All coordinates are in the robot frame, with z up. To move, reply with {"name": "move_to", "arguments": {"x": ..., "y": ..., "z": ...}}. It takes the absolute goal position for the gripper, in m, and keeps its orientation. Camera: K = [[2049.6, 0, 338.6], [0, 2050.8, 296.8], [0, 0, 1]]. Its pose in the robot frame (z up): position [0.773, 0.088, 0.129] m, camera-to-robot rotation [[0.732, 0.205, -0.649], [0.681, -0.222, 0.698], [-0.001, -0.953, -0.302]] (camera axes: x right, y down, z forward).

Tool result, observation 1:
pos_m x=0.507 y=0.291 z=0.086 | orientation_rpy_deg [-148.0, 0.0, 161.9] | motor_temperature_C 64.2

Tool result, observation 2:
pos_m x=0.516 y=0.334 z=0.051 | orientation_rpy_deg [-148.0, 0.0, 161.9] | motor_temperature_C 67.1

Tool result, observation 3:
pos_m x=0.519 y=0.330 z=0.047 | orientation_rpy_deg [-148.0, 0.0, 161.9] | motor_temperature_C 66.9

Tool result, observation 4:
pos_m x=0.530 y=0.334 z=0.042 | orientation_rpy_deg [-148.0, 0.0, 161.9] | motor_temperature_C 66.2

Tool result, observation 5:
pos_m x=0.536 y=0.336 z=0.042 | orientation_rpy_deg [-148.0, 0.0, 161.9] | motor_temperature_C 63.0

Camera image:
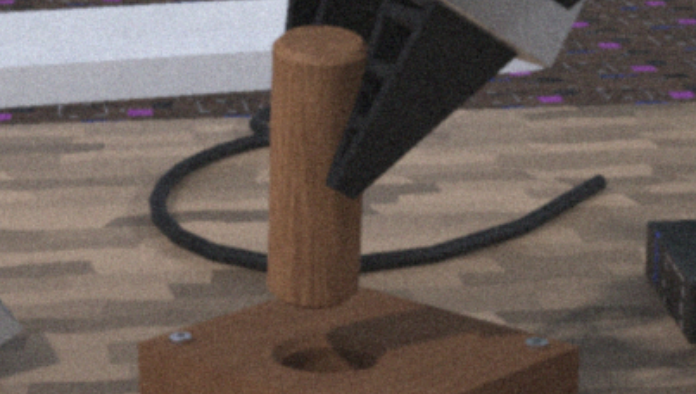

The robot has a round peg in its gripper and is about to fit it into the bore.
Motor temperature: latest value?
63.0 C

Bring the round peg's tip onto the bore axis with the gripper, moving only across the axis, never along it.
{"name": "move_to", "arguments": {"x": 0.538, "y": 0.338, "z": 0.042}}

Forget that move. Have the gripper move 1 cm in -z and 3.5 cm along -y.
{"name": "move_to", "arguments": {"x": 0.536, "y": 0.301, "z": 0.032}}
